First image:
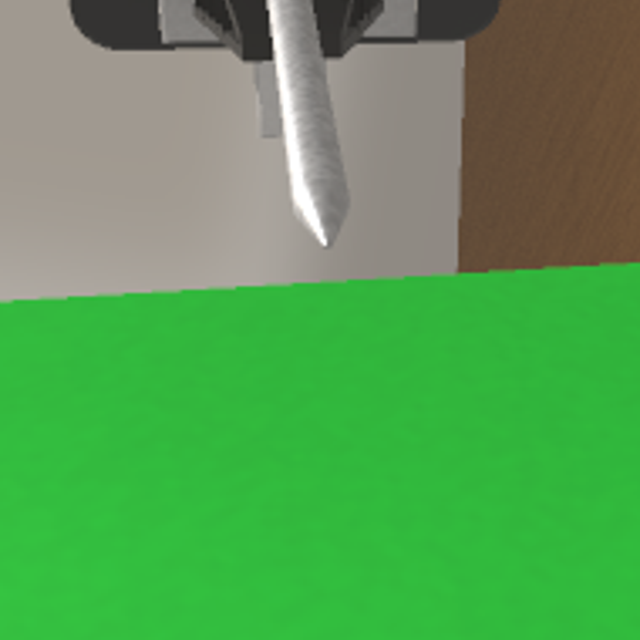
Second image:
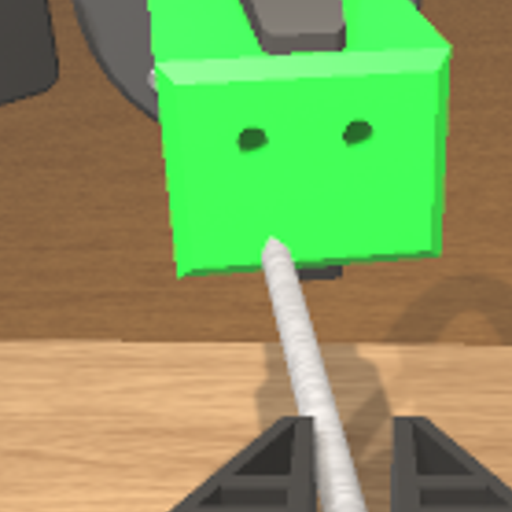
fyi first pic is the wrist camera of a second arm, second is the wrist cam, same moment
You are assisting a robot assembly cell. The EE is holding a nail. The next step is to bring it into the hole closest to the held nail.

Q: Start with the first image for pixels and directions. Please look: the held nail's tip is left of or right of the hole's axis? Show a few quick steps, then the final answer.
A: Leading end at [328, 246], hole at [266, 483]
Gap along the axis ≈ 21.5 mm
Pushed straight in, it lands at [364, 474]
Its miss has a component of 97.6 px right
Scale that way ≈ 22.0 px/mm
Offset = 97.6 / 22.0 = 4.4 mm
Final answer: Right
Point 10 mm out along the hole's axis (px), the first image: [258, 362]
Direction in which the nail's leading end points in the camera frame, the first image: [0.12, 0.52, -0.85]
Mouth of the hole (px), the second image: [252, 142]
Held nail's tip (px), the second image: [271, 238]
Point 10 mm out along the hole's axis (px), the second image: [260, 168]
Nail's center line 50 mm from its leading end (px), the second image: [337, 482]
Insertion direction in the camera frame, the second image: [-0.17, -0.58, 0.80]
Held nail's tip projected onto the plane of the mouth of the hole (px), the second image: [253, 174]

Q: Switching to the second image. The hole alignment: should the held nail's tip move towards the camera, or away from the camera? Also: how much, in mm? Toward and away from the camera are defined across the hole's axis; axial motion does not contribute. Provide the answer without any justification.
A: Towards, 4.3 mm

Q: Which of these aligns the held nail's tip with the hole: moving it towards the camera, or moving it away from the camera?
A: Towards
